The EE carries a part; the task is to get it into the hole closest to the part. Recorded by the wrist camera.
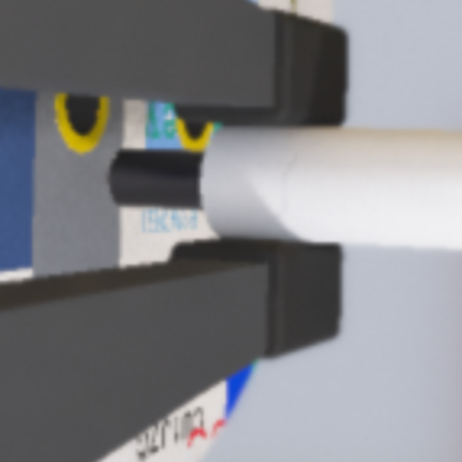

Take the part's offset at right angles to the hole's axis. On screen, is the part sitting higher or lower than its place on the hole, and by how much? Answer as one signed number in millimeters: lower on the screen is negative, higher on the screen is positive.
-7 mm

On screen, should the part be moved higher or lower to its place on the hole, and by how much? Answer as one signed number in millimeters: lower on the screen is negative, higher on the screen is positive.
+7 mm
